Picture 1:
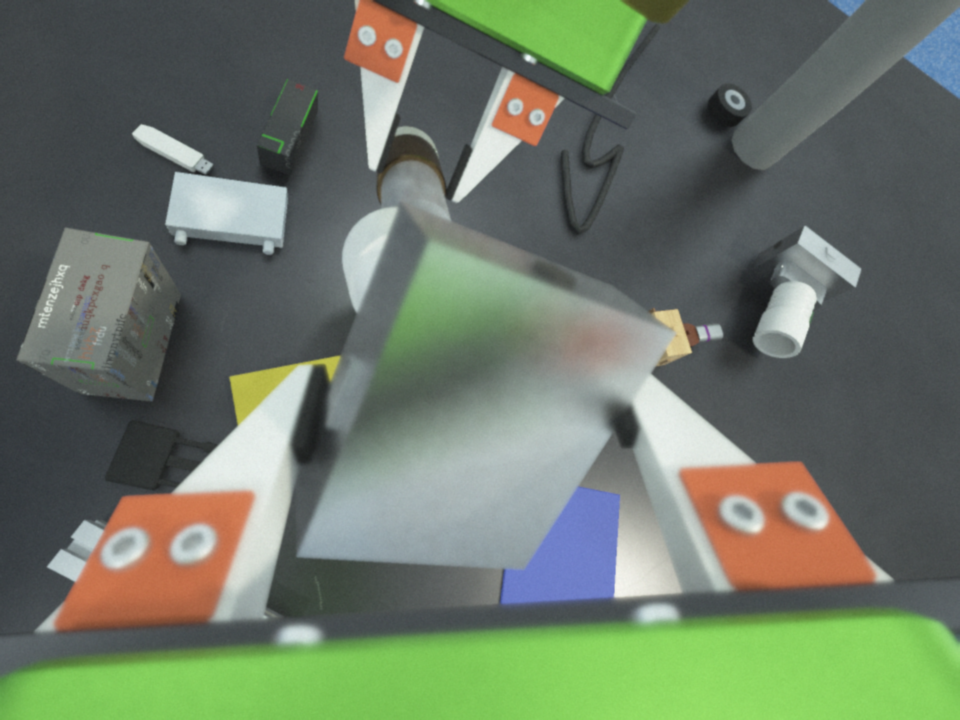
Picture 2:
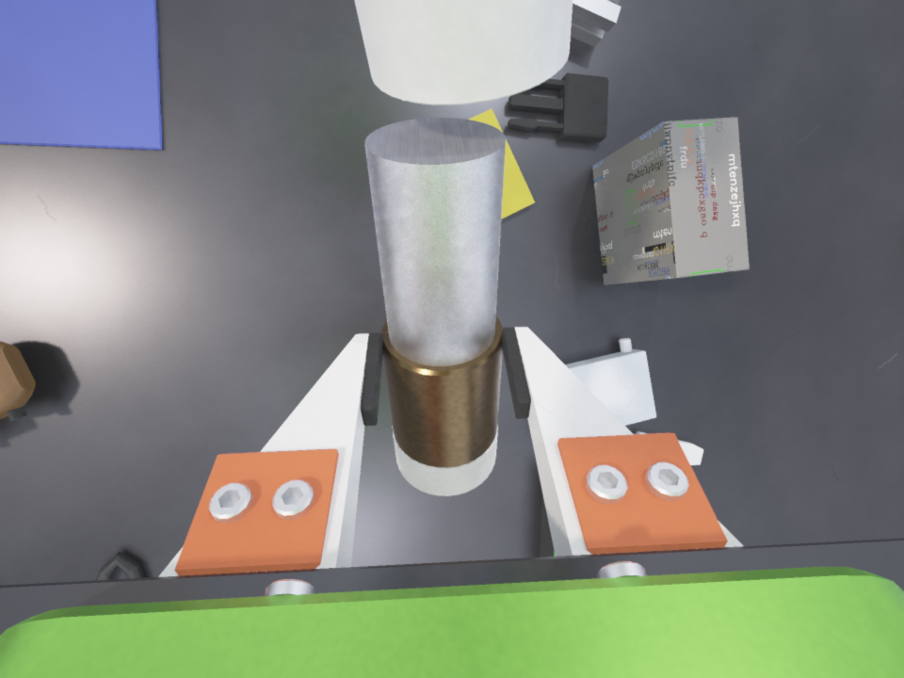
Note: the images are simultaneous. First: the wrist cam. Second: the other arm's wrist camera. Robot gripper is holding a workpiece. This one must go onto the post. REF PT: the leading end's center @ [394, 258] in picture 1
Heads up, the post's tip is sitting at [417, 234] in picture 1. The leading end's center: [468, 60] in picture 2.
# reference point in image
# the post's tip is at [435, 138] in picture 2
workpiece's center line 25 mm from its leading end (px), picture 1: [412, 293]
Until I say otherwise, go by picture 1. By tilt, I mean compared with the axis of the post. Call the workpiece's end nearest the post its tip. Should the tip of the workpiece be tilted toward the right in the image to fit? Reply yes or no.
yes
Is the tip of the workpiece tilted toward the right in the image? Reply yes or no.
no
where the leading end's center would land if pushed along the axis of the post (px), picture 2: [467, 125]
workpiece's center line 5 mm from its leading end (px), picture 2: [465, 22]
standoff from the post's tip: 9.2 mm
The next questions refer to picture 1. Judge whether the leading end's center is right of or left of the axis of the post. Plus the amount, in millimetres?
7.2 mm left
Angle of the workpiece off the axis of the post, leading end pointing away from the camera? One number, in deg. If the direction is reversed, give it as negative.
6
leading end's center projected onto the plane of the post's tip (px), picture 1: [394, 244]
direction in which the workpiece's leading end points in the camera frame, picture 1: [-0.30, -0.48, 0.82]
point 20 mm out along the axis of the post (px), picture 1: [421, 264]
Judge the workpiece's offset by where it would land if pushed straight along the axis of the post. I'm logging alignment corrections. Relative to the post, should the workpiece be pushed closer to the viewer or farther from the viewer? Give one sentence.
It should be pushed closer to the viewer.
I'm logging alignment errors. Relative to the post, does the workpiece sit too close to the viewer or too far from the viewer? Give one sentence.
It sits too far from the viewer.
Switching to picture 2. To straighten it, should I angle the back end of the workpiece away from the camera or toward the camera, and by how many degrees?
Away from the camera, 9 degrees
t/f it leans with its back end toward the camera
true
